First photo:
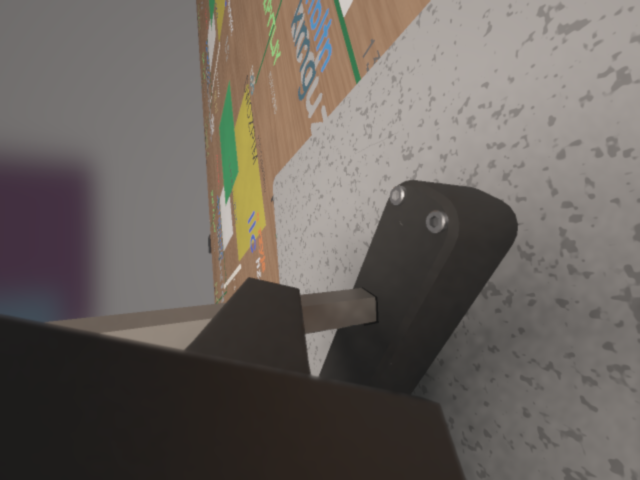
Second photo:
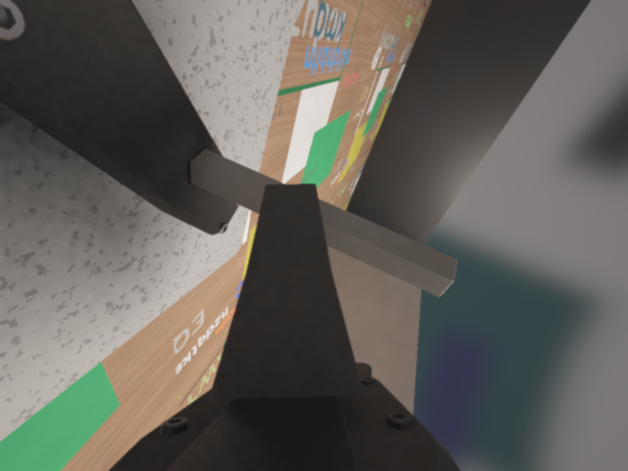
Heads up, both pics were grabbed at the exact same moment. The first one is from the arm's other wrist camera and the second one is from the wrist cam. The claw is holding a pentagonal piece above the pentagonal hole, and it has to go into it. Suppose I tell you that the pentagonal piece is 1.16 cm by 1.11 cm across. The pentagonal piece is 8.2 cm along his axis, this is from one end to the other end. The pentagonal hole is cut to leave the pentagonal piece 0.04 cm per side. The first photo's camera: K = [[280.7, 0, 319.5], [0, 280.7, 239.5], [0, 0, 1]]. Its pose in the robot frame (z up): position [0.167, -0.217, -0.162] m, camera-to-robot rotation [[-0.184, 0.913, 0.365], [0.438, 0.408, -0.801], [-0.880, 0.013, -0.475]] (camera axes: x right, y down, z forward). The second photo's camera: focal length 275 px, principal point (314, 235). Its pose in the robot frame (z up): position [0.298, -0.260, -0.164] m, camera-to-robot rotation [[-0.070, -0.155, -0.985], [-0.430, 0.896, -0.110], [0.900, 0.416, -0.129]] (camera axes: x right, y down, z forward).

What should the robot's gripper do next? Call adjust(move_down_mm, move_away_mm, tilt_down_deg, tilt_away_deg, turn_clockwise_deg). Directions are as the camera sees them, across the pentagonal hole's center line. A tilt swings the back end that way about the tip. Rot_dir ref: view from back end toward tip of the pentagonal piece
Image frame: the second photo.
adjust(0.3, -0.1, 0, 0, 0)
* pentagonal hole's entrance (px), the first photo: (367, 307)
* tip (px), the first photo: (366, 306)
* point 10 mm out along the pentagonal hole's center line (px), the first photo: (340, 311)
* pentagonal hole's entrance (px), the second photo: (199, 167)
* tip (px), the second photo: (200, 167)
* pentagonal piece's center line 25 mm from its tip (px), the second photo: (269, 197)
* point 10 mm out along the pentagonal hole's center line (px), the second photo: (226, 179)
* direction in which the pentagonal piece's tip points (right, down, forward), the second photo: [-0.90, -0.41, 0.12]
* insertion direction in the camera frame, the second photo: [-0.90, -0.42, 0.13]
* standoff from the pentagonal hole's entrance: 0.2 mm
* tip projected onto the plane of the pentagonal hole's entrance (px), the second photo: (200, 166)
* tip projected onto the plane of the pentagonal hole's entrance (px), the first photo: (366, 306)
